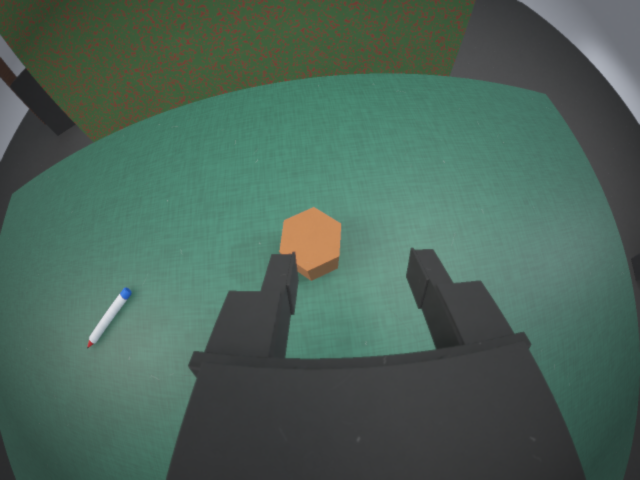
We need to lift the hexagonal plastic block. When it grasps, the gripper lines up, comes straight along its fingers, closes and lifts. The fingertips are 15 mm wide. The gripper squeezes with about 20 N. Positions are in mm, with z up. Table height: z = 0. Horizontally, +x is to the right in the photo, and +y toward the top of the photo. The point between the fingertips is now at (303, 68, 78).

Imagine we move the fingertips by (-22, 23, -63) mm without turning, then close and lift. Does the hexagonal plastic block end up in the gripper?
Yes.
